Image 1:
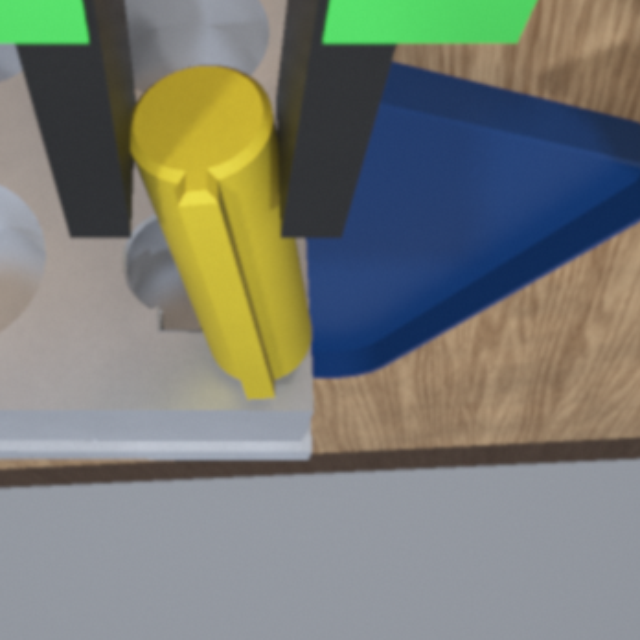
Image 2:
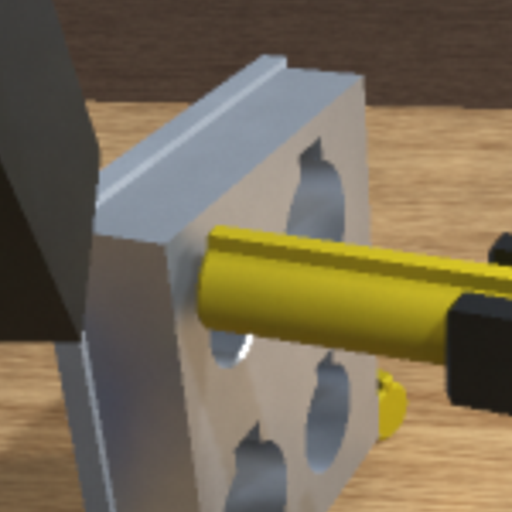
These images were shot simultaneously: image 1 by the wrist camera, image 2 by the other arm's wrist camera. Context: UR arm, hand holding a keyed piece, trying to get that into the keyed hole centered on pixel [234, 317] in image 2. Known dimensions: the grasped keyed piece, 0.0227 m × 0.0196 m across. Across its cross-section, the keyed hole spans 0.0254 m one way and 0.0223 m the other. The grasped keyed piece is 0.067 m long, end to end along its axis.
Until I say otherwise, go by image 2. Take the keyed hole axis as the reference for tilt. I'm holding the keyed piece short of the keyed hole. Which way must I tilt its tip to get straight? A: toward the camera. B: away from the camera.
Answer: B

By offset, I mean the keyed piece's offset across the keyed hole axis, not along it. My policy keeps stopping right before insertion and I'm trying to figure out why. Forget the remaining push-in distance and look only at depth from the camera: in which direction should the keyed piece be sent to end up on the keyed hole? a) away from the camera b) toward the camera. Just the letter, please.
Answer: a

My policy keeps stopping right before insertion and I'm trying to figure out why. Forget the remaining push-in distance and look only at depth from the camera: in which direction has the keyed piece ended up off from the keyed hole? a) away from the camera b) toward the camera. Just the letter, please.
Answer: b

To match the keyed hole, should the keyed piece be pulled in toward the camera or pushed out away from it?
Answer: Pushed out

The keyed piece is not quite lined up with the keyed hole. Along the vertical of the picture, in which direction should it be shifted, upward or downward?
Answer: Downward

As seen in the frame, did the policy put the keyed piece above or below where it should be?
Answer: Above
